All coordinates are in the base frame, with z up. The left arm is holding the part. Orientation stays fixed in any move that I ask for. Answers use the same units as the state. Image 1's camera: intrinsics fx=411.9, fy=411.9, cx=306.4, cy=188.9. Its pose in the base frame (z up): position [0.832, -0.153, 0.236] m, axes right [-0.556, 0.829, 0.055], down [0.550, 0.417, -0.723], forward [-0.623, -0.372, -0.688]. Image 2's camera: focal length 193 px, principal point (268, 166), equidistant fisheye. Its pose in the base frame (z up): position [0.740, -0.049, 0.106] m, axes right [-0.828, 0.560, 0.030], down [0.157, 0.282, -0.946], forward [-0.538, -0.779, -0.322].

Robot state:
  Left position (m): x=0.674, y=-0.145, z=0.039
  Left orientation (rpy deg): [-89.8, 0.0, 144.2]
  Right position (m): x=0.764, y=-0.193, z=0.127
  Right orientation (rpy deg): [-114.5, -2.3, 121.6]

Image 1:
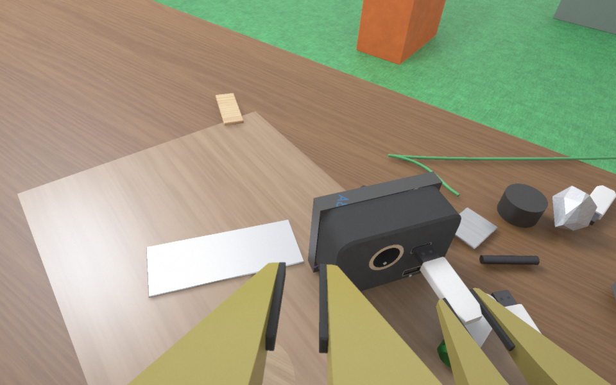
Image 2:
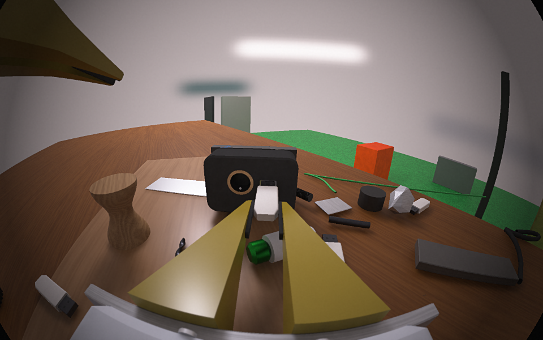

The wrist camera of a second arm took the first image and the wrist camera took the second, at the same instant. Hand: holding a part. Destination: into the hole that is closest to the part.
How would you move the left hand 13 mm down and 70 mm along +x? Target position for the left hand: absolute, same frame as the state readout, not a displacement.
x=0.744, y=-0.145, z=0.026
